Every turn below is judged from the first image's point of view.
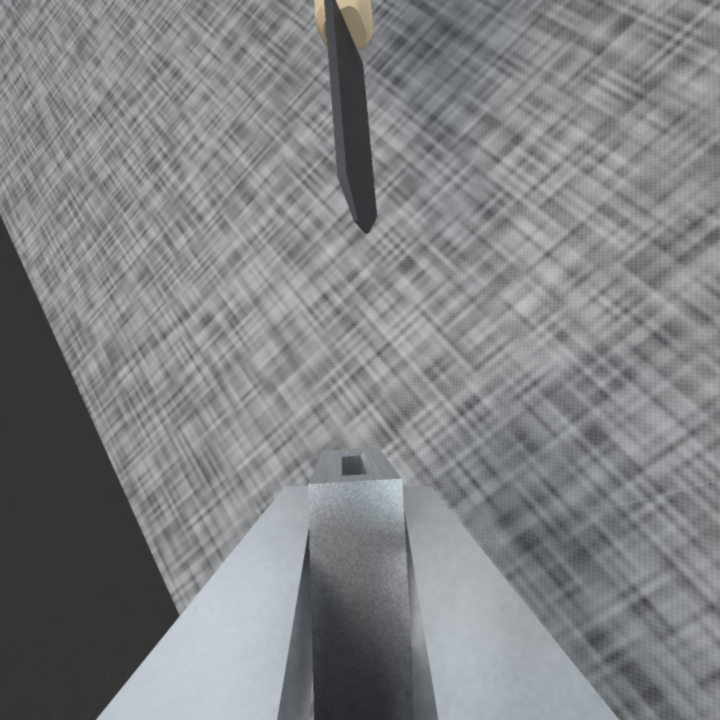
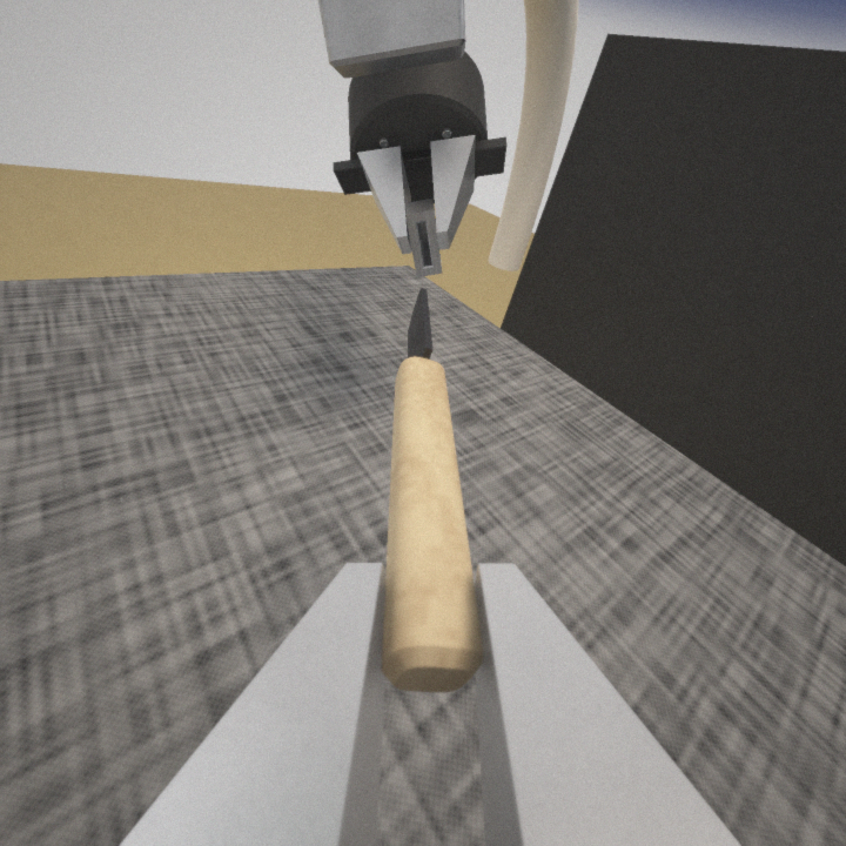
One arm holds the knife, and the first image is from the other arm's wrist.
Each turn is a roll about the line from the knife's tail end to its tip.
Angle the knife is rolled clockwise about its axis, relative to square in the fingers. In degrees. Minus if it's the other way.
-18
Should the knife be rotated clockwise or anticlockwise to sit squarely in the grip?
Clockwise
